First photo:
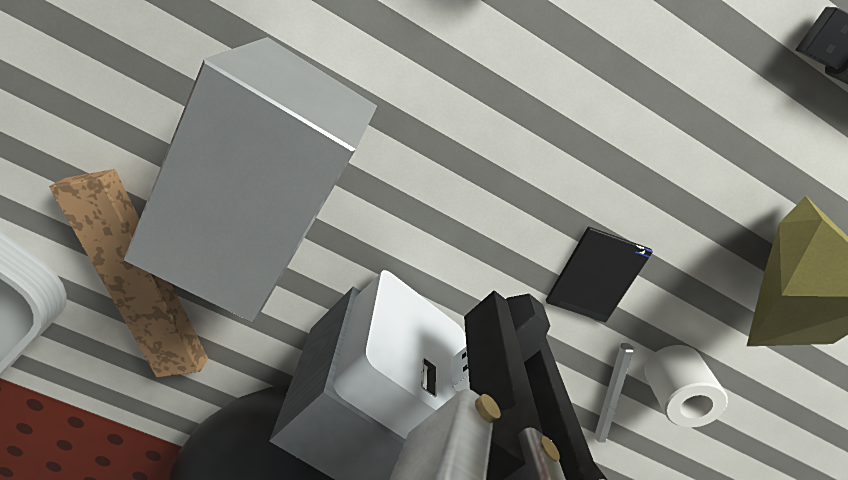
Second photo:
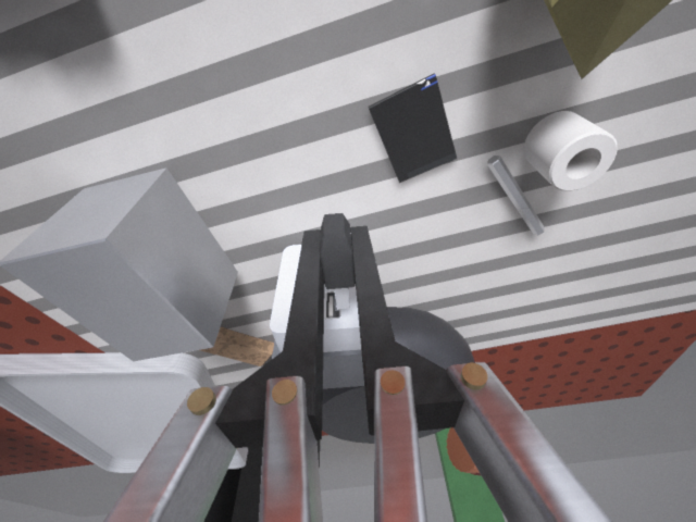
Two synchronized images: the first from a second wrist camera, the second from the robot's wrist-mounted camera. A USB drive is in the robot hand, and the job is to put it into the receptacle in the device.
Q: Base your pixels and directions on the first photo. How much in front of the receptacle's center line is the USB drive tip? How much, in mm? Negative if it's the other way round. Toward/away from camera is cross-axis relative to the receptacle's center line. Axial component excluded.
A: -0.2

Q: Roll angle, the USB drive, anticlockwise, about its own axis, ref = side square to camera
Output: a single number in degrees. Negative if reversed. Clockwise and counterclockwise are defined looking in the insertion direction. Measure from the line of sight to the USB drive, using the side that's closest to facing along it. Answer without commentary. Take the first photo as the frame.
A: 34.1

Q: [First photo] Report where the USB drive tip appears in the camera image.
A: (456, 376)

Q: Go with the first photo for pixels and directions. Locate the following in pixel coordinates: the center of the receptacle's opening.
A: (429, 376)

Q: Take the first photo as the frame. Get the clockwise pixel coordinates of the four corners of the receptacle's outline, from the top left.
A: (423, 357), (435, 366), (435, 396), (422, 387)

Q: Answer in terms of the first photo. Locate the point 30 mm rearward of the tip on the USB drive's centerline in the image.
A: (533, 313)

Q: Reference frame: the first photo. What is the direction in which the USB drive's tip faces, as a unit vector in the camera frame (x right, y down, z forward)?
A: [-0.67, 0.66, 0.35]

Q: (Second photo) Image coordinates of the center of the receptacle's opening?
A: (333, 304)

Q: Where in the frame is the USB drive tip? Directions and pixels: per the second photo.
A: (343, 296)

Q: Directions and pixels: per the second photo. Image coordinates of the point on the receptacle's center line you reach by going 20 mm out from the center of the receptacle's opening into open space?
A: (327, 266)

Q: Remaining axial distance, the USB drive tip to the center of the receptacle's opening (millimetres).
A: 7.1 mm

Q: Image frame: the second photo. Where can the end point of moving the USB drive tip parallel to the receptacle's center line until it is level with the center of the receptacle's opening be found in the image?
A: (344, 308)

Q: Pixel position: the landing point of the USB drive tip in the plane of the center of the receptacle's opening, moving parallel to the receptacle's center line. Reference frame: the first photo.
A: (440, 390)

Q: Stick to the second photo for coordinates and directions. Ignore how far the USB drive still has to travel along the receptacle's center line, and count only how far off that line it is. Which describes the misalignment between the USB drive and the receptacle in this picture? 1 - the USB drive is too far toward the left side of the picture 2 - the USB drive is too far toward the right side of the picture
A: 2

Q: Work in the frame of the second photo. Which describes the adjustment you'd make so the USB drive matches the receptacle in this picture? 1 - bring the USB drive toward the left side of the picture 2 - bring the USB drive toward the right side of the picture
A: 1

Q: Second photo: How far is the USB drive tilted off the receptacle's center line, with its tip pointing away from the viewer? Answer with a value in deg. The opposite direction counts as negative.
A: -0.9
